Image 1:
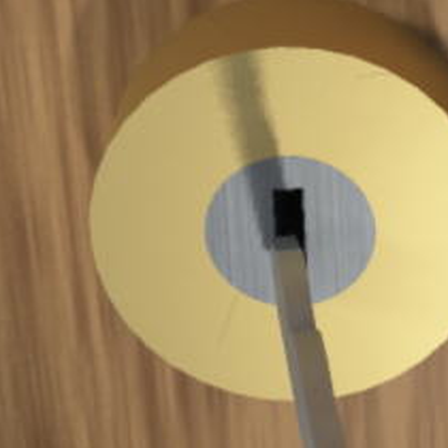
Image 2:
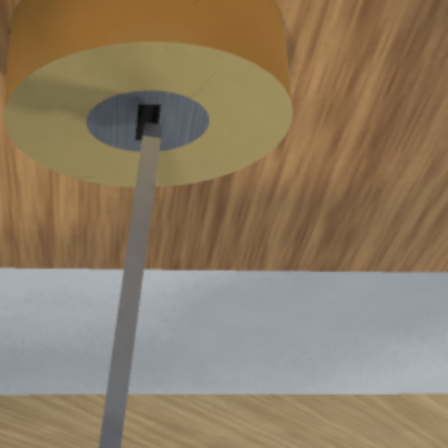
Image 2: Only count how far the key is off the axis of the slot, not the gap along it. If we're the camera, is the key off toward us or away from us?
toward us
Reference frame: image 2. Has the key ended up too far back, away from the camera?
No
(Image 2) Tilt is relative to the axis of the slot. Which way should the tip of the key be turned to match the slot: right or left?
Left
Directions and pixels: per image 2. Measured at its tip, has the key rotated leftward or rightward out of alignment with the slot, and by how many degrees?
Rightward, 8°
